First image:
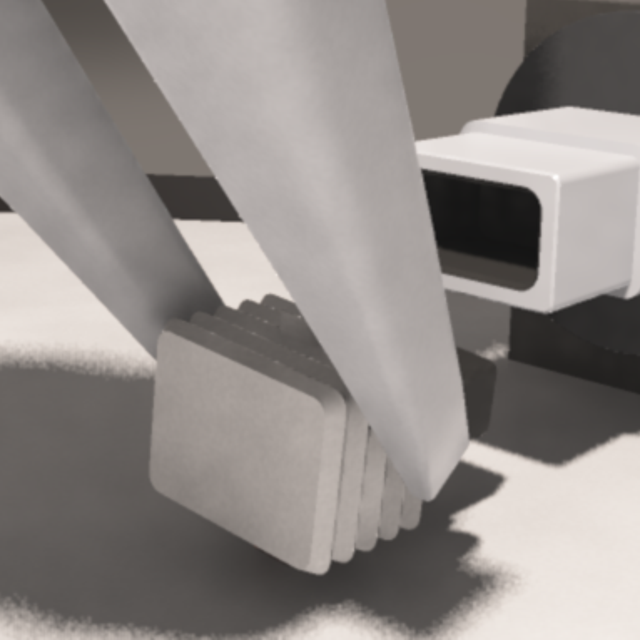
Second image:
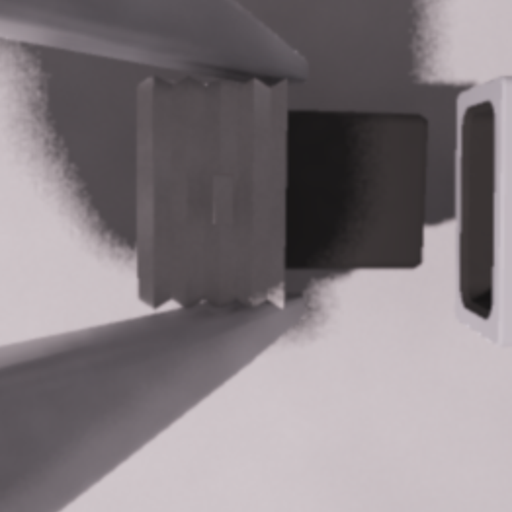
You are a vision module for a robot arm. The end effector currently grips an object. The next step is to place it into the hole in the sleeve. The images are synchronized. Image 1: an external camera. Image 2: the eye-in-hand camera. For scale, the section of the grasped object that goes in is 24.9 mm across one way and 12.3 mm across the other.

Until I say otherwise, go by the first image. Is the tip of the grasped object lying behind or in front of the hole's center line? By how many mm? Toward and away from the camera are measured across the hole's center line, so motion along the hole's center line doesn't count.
behind, 12 mm
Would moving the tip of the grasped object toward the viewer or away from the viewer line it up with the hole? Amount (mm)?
toward, 12 mm
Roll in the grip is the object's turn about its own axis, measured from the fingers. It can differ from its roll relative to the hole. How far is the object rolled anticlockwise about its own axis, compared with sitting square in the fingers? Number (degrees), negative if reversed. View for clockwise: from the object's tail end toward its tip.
-5.3
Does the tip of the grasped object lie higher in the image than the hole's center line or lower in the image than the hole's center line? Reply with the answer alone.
lower
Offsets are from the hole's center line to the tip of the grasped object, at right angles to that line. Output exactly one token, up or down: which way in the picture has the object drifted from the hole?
down
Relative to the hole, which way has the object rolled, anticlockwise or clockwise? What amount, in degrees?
clockwise, 6.1°
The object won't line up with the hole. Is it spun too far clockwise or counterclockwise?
It's spun 6.1° too far clockwise.
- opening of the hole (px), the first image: (463, 227)
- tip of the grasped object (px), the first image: (433, 373)
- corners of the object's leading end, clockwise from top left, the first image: (380, 316), (498, 363), (488, 433), (372, 383)
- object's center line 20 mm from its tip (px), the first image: (347, 404)
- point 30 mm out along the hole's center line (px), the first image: (330, 259)
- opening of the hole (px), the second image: (476, 209)
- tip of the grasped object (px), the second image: (417, 189)
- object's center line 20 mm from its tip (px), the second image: (295, 187)
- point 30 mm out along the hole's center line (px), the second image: (252, 207)
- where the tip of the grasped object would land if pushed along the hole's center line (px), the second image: (435, 189)
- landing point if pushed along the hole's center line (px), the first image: (444, 369)
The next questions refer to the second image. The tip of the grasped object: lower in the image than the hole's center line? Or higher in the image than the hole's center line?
higher
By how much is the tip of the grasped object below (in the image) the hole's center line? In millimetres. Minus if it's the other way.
-3
